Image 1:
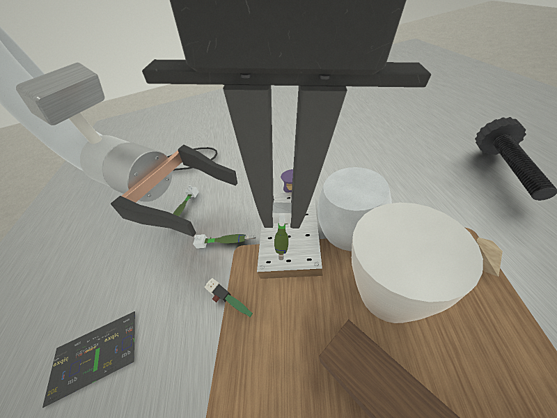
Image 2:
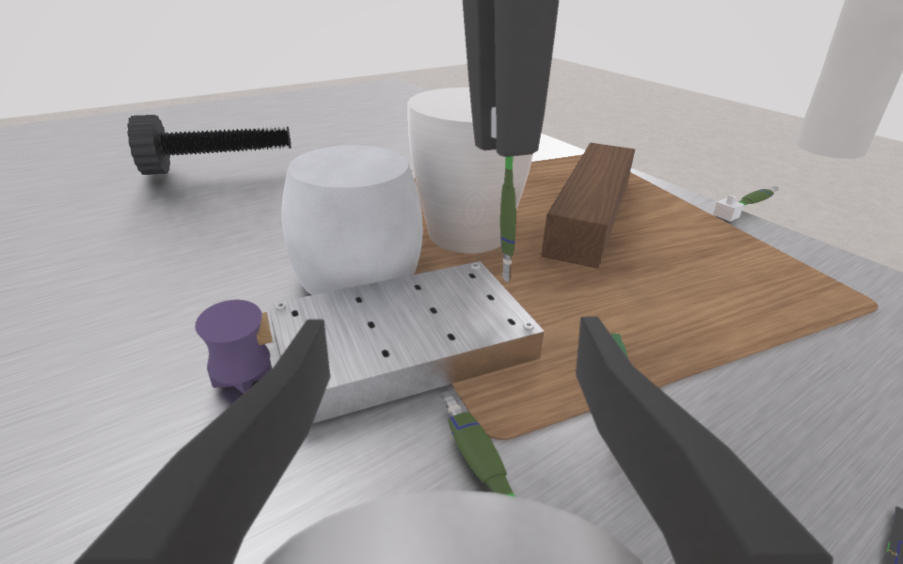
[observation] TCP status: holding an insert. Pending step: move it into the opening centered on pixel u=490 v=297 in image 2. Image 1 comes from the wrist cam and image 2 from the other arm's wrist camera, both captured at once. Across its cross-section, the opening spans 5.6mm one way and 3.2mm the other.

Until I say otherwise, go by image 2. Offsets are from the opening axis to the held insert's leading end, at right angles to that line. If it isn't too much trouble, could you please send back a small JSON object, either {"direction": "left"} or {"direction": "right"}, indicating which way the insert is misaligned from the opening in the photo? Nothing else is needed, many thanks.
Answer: {"direction": "right"}
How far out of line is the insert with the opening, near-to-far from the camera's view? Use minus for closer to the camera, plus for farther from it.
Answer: -2.8 mm
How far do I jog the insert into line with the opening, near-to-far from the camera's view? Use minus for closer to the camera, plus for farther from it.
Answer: +2.8 mm
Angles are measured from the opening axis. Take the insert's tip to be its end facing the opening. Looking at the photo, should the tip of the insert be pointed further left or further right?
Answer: It should be pointed further left.
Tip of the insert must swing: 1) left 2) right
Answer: 1
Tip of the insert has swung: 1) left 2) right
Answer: 2
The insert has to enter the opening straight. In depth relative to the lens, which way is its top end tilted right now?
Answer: Away from the lens
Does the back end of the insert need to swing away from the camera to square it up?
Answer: No
